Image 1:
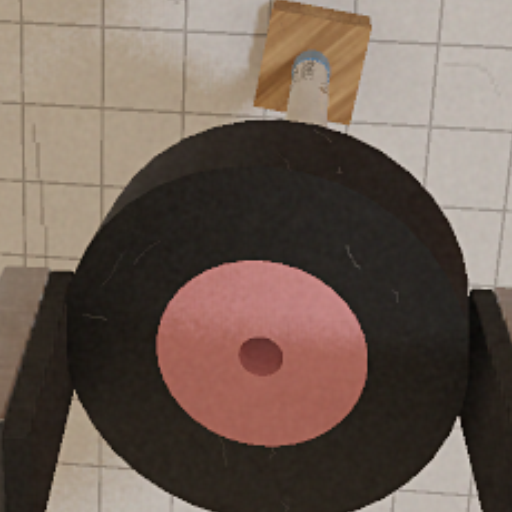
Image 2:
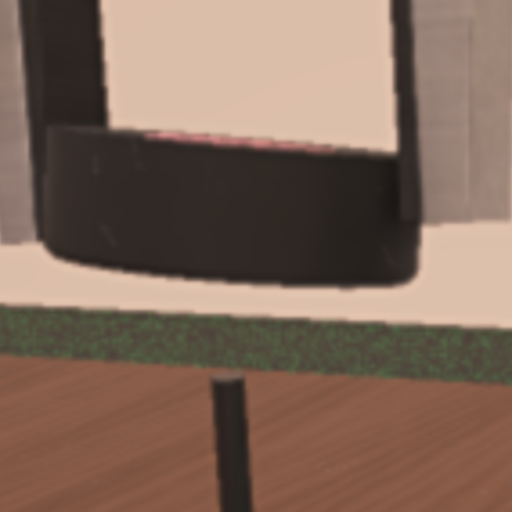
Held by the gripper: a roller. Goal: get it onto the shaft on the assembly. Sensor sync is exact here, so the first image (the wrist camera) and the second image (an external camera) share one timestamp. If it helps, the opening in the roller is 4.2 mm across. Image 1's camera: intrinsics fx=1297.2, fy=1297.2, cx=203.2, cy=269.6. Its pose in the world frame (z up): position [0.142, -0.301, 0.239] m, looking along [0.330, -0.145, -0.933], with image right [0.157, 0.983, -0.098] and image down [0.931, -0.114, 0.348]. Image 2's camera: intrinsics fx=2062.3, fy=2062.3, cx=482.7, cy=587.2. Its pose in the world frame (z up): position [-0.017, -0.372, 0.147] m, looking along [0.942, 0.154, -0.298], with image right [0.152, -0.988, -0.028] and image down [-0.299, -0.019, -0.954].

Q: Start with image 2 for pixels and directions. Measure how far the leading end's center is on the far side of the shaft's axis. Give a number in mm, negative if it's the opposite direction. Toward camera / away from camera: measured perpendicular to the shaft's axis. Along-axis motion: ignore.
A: 0
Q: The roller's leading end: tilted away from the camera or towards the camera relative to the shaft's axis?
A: Towards
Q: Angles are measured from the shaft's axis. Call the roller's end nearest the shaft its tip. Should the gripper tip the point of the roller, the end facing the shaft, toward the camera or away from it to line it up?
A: Away from it
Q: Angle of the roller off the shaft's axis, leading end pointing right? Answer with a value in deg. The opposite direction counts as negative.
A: -7
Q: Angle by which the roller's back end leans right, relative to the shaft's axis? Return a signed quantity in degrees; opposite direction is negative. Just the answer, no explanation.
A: 7
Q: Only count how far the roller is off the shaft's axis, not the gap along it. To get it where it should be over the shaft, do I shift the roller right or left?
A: left
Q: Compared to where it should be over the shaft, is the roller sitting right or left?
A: right
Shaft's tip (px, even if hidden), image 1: [293, 252]
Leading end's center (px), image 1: [278, 294]
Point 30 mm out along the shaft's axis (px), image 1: [281, 365]
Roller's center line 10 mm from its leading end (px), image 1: [264, 341]
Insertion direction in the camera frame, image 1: [0.10, -0.35, 0.93]
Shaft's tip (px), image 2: [227, 376]
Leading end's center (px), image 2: [232, 268]
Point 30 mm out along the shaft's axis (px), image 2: [208, 81]
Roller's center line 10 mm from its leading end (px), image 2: [238, 169]
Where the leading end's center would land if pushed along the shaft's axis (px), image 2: [239, 375]
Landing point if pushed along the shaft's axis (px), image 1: [283, 256]
